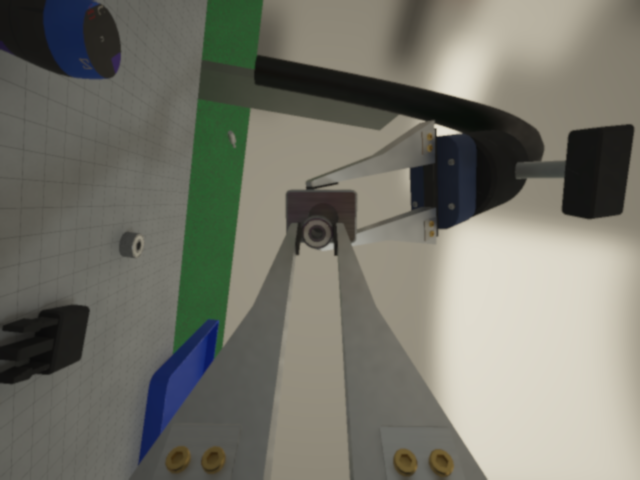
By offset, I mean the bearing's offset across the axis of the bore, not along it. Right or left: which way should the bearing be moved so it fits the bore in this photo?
right

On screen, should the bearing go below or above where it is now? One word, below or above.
above

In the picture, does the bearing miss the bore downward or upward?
It misses downward in the picture.

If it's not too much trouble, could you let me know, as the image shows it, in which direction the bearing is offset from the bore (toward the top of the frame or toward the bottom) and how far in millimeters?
Toward the bottom of the frame, 6 mm
